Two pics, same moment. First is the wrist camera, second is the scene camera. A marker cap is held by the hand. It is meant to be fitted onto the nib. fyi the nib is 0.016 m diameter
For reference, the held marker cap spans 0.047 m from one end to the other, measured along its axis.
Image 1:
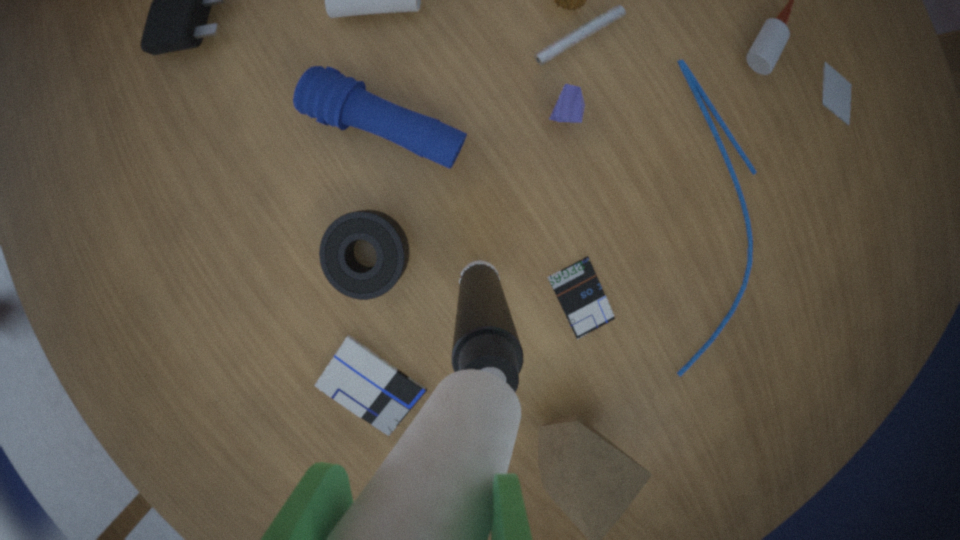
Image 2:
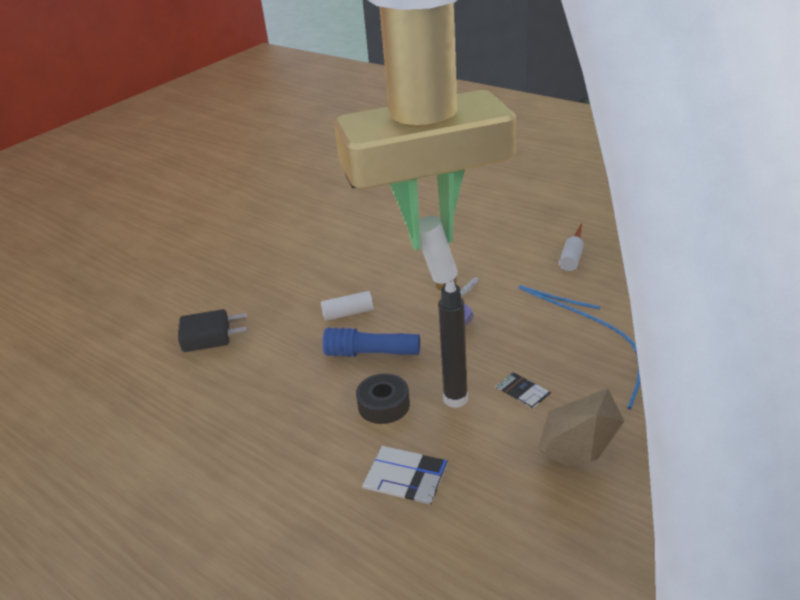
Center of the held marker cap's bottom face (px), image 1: (476, 409)
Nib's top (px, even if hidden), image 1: (491, 398)
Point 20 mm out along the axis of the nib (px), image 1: (497, 452)
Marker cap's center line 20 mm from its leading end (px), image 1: (449, 466)
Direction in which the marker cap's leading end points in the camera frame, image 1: [0.23, -0.17, 0.96]
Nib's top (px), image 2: (450, 280)
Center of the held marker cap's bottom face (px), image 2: (445, 275)
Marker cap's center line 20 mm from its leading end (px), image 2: (437, 254)
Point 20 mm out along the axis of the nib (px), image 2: (449, 257)
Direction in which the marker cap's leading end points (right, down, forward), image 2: [0.31, 0.73, 0.61]
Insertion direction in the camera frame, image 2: [0.08, 0.81, 0.58]
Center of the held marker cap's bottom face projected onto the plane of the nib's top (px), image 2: (445, 280)
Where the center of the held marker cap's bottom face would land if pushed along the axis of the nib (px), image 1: (475, 396)
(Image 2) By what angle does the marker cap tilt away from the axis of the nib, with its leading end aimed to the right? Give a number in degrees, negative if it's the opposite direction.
13
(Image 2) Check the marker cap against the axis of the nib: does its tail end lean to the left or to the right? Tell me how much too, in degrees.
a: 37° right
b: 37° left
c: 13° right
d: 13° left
d
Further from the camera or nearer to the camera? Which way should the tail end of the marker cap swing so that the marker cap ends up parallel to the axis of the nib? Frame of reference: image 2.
Further
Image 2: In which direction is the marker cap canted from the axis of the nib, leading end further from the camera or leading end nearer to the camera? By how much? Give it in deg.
4° further
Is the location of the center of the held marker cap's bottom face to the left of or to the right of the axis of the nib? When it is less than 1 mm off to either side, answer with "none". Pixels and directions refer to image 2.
Left
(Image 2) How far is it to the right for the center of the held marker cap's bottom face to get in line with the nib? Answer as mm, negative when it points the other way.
3.5
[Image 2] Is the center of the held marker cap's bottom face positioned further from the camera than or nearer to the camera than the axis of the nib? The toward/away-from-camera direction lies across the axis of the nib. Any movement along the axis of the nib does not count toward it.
Nearer
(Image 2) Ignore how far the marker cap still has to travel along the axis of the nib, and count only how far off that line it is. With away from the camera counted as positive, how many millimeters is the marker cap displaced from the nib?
-0.7 mm
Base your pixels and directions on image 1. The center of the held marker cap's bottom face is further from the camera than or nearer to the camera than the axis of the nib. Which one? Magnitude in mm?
0.7 mm nearer
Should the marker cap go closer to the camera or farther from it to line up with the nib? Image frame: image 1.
Farther
